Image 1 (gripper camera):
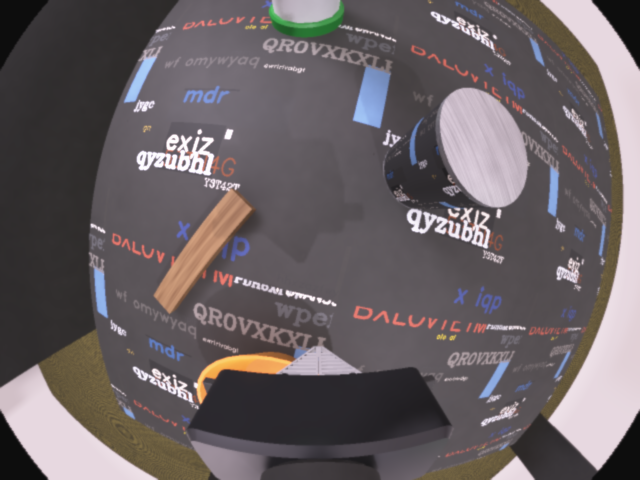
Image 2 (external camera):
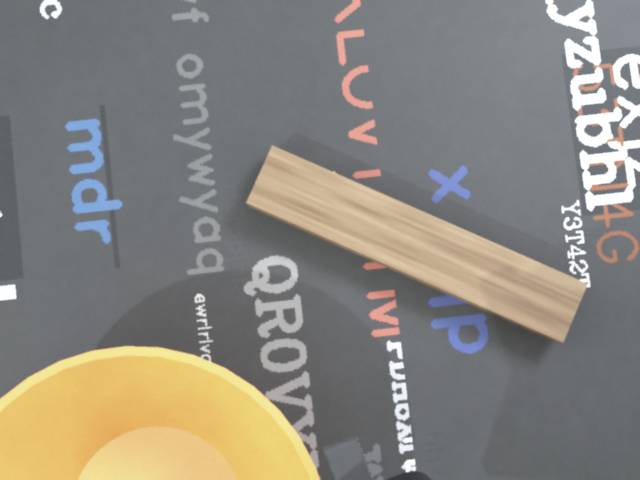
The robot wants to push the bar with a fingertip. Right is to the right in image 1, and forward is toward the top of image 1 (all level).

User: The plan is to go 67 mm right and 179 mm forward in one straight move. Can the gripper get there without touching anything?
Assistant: No
